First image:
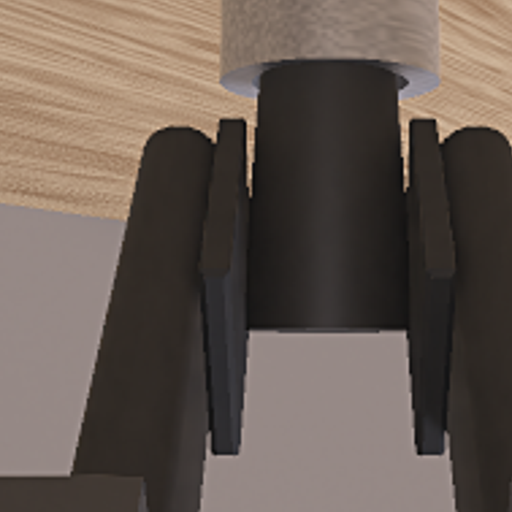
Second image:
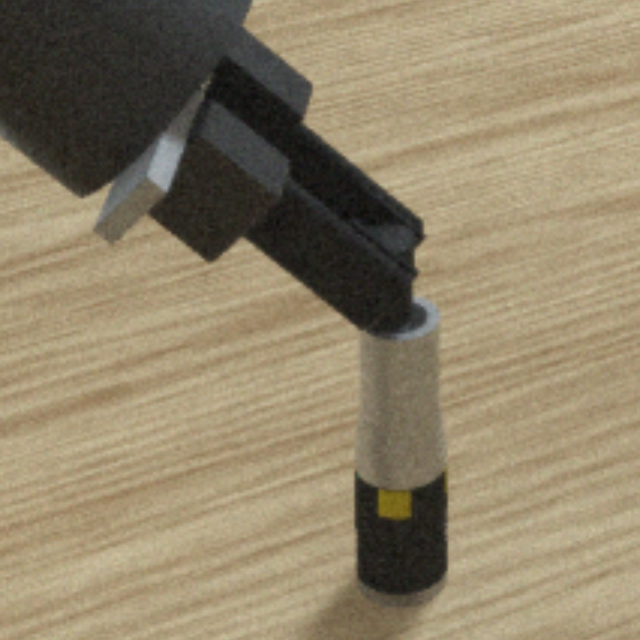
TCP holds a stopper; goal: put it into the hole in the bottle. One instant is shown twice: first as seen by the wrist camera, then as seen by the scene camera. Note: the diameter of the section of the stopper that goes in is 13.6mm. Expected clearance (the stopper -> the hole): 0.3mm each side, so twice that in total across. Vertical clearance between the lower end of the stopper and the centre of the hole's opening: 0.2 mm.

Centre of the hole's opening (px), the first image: [329, 83]
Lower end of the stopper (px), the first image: [327, 77]
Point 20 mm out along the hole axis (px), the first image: [330, 305]
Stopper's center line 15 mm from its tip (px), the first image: [327, 247]
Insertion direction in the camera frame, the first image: [0.00, -0.98, 0.17]
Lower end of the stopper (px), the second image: [386, 316]
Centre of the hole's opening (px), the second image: [399, 317]
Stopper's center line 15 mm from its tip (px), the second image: [385, 264]
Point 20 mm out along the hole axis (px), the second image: [398, 246]
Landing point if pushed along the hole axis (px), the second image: [386, 317]
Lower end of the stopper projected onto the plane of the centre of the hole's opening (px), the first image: [327, 76]
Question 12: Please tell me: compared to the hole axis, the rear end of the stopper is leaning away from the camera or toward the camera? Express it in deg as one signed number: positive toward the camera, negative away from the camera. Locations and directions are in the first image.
0.0
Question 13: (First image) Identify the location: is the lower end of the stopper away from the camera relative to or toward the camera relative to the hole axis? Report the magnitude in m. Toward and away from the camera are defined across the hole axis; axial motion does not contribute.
0.0031 m toward
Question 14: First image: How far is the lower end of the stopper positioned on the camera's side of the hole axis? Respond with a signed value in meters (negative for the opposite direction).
0.0031
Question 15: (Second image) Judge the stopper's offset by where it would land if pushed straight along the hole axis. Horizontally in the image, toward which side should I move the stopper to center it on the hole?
The right.
